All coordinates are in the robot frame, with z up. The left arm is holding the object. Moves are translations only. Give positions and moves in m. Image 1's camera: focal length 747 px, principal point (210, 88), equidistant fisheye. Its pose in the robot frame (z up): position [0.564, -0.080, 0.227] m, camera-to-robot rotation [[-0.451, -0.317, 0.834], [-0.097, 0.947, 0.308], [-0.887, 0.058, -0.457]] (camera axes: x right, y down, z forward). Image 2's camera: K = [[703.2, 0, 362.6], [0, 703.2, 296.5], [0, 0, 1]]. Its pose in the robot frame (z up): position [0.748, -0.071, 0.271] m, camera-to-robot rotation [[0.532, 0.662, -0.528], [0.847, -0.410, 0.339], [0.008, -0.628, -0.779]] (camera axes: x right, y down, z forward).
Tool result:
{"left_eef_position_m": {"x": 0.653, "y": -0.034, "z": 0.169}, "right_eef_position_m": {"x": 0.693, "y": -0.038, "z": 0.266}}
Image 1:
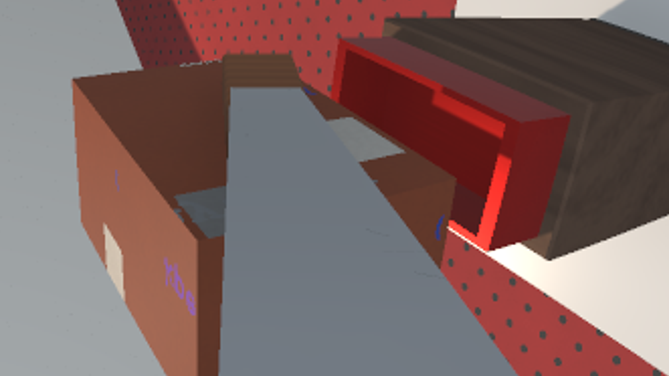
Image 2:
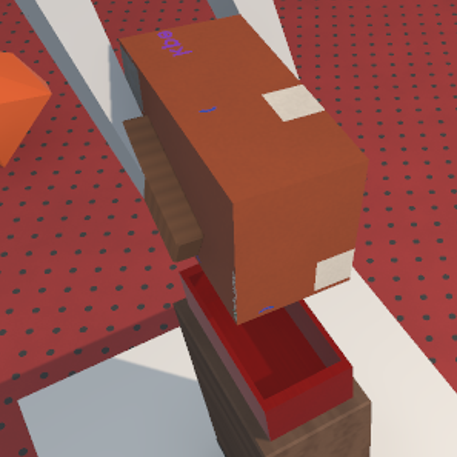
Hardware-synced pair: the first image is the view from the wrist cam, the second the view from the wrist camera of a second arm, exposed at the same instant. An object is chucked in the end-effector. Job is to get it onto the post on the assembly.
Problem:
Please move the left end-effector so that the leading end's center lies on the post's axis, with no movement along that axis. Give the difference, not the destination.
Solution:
{"x": 0.009, "y": -0.002, "z": 0.000}
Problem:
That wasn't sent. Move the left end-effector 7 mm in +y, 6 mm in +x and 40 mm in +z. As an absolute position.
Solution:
{"x": 0.659, "y": -0.027, "z": 0.209}
